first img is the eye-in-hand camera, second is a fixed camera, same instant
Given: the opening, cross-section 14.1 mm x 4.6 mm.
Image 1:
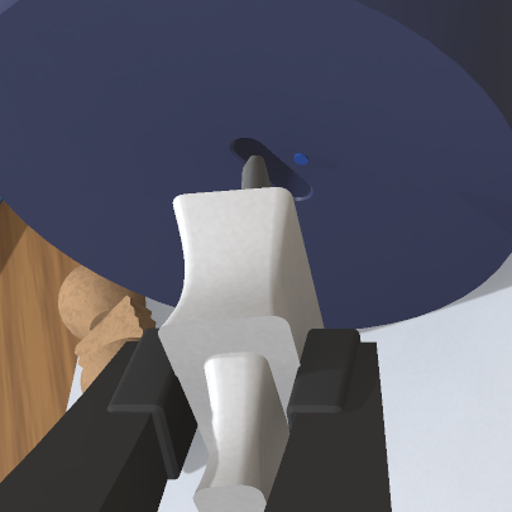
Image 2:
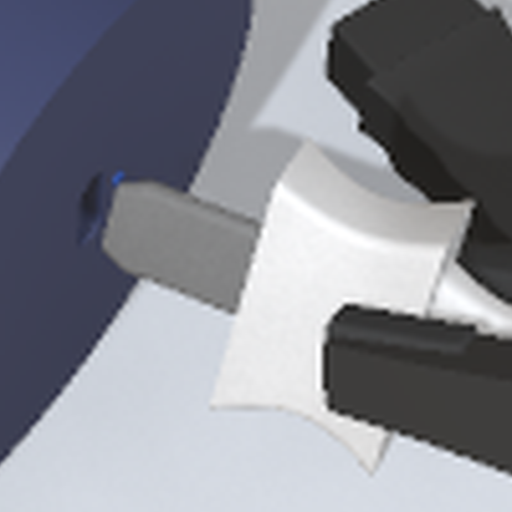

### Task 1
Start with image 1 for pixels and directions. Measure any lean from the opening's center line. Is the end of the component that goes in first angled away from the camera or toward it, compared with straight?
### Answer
away
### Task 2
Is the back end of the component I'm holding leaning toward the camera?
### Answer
Yes.
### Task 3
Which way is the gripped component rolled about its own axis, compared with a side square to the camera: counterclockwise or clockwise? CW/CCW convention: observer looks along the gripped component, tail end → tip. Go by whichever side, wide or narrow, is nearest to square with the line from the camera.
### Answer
counterclockwise
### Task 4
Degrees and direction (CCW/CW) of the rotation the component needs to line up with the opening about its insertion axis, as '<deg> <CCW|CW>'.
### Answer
31 CCW
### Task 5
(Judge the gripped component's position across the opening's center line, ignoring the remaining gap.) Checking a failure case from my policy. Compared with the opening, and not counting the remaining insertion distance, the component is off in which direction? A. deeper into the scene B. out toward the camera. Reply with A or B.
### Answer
B
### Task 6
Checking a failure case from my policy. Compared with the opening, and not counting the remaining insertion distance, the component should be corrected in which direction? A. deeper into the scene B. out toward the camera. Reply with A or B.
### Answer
A
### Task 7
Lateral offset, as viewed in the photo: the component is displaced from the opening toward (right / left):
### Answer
Left
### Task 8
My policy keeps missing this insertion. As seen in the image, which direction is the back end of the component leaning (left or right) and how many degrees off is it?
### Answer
Right, 6 degrees
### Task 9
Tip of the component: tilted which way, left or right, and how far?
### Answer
6° to the left
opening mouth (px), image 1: (272, 170)
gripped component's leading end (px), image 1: (261, 179)
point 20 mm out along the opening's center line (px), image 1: (248, 287)
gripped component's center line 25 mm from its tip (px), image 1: (254, 319)
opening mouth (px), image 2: (91, 209)
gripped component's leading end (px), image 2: (111, 215)
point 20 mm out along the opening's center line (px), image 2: (236, 298)
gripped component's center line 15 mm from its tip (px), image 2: (232, 263)
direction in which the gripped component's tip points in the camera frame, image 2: [-0.89, -0.33, 0.32]
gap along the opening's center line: 3 mm
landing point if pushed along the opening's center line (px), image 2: (91, 202)
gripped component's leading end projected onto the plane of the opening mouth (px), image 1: (264, 163)
